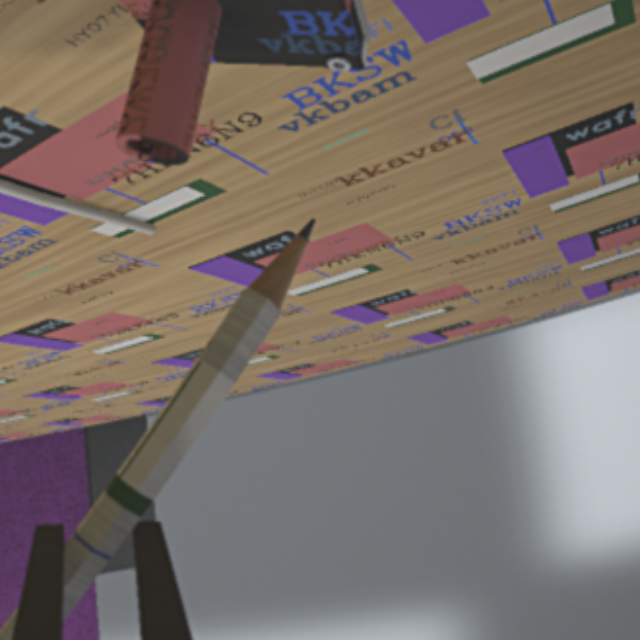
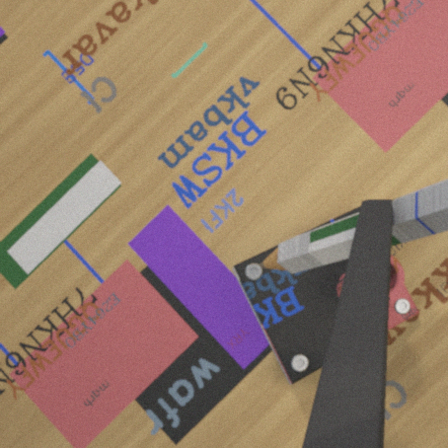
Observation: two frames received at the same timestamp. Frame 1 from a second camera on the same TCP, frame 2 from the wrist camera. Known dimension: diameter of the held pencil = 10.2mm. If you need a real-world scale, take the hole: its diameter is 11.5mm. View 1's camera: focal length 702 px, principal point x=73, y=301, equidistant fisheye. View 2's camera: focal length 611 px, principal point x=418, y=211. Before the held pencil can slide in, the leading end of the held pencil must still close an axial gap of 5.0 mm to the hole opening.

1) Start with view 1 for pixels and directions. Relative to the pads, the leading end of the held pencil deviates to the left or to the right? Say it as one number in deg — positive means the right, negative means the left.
37
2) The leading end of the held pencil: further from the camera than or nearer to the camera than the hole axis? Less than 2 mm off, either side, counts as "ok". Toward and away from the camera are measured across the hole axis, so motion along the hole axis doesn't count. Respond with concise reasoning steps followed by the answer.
View 1: leading end at x=313, y=219, hole at x=151, y=150
View 2: leading end at x=261, y=265, hole at x=380, y=276
Let g be the gap along the axis, d the offset away from view 1's camera, and s the offset to the right in view 1
s ≈ 37.5 mm
In view 1 it looks 5.1 mm out along the axis: 0.95 g + 0.32 d - 0.04 s = 5.1
In view 2 it looks -20.7 mm across the axis (down is positive): -0.91 d - 0.4 s = -20.7
Solving: g = 4.8 mm, d = 6.3 mm
Final answer: further
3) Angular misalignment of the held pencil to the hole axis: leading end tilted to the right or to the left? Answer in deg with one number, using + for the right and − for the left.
20
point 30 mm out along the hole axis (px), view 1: x=118, y=285
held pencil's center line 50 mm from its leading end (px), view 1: x=186, y=413
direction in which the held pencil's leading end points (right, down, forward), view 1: [0.58, -0.82, 0.06]
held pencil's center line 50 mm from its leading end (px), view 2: x=346, y=237
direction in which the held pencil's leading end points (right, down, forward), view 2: [-0.60, 0.20, 0.77]
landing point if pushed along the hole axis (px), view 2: x=260, y=268
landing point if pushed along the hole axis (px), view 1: x=317, y=198
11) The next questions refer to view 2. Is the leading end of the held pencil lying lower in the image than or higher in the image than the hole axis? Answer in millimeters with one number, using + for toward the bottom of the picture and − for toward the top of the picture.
-1.1
